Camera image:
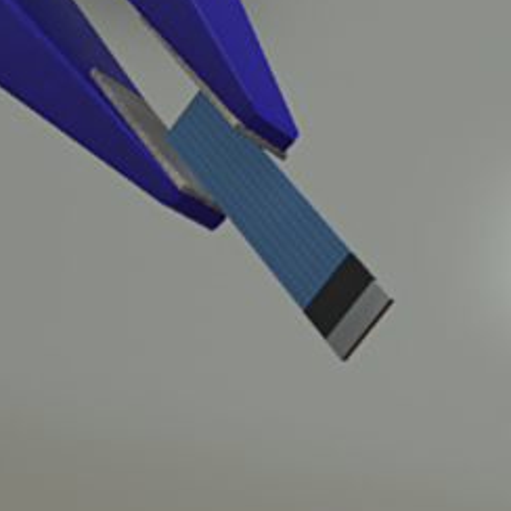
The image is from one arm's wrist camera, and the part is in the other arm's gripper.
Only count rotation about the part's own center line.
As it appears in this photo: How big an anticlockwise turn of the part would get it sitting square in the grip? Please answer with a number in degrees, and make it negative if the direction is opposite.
-6
